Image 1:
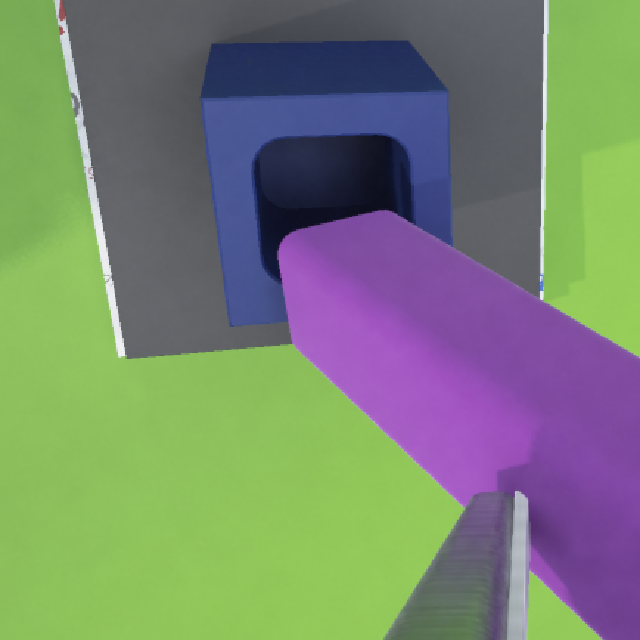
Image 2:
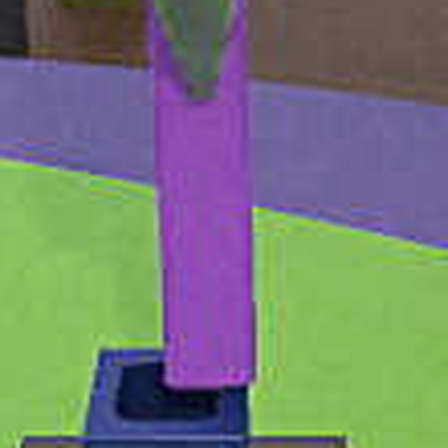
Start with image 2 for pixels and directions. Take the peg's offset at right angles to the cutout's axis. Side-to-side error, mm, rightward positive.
9.6 mm

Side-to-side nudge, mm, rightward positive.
-9.6 mm

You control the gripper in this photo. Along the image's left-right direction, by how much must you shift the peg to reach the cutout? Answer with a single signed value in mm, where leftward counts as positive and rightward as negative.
+9.6 mm

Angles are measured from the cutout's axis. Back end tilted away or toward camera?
away

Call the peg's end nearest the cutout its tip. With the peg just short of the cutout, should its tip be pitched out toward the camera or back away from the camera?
Back away from the camera

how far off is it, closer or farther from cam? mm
closer, 0.6 mm

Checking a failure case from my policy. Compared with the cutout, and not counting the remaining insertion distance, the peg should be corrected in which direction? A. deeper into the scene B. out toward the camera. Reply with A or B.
A

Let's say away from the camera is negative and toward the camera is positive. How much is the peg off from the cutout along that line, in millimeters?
+0.6 mm
